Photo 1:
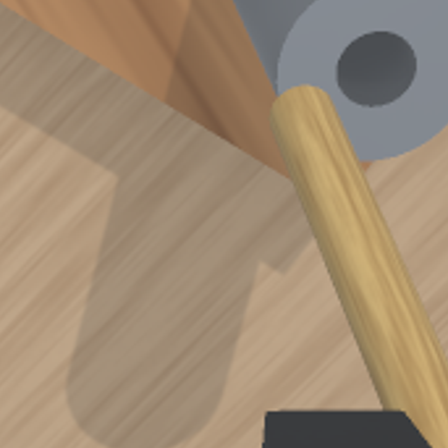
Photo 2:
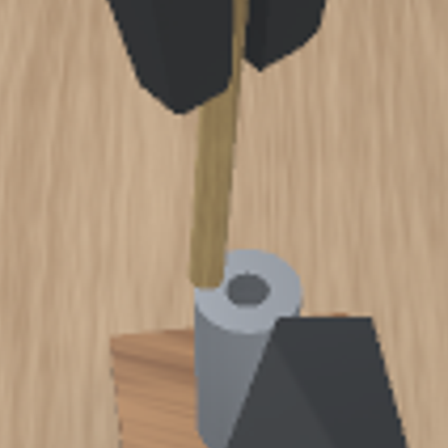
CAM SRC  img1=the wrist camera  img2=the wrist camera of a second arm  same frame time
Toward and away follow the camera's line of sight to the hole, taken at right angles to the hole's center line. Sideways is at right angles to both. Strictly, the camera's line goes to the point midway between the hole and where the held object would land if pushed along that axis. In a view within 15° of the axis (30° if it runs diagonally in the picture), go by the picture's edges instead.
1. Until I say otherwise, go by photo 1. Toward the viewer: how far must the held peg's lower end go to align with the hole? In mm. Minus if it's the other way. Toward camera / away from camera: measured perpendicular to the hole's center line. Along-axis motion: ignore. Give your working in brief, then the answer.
Photo 1: tip at (301, 115), hole at (376, 69)
Photo 2: tip at (206, 275), hole at (247, 290)
Let g be the gap along the axis, d the offset away from photo 1's camera, and s the offset to the right in photo 1
s ≈ -5.6 mm
In photo 1 it looks 0.2 mm out along the axis: 0.43 g + 0.9 d + 0.03 s = 0.2
In photo 2 it looks 1.6 mm out along the axis: 0.63 g - 0.25 d + 0.73 s = 1.6
Solving: g = 7.7 mm, d = -3.3 mm
=> -3.3
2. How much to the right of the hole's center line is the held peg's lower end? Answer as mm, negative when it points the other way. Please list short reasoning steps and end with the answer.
Tip at (301, 115), hole at (376, 69)
Gap along the axis ≈ 7.7 mm
Pushed straight in, it lands at (280, 69)
Its miss has a component of 85.7 px to the left
Scale that way ≈ 15.43 px/mm
Offset = 85.7 / 15.43 = 5.6 mm
=> -5.6
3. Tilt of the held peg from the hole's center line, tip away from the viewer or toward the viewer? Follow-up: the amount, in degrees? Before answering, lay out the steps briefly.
Tip at (301, 115)
30 mm back along its center line: (406, 363)
If it were straight, that would be at (403, 331)
The difference has a component of 30.2 px away from the viewer
At about 15.67 px/mm, that's 30.2 / 15.67 = 1.9 mm
Its back end leans asin(1.9 / 30) = 4° that way, so its tip points toward the viewer
=> 4 degrees toward
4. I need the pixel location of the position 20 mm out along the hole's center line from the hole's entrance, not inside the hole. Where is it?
(445, 195)
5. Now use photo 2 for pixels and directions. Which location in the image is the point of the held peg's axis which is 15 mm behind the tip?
(212, 194)
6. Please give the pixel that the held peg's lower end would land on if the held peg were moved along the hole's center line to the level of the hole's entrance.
(206, 316)
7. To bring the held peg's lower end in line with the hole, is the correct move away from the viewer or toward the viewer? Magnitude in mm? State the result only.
4.1 mm away
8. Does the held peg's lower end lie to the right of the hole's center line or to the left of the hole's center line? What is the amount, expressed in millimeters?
5.0 mm left
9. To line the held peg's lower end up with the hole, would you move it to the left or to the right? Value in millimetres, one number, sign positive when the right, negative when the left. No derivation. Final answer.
5.0
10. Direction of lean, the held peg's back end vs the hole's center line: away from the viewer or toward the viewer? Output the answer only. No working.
Toward
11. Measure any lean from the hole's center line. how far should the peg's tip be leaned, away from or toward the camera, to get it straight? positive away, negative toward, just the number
-2°
